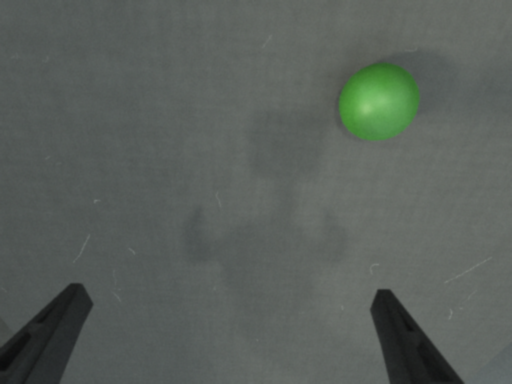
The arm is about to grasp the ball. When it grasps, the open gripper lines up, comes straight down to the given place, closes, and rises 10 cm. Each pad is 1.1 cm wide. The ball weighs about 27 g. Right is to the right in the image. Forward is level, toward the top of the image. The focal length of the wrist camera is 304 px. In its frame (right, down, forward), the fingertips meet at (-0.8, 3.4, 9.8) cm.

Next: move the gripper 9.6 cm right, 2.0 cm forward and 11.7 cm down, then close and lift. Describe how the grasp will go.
It's held firmly, and lifts cleanly.
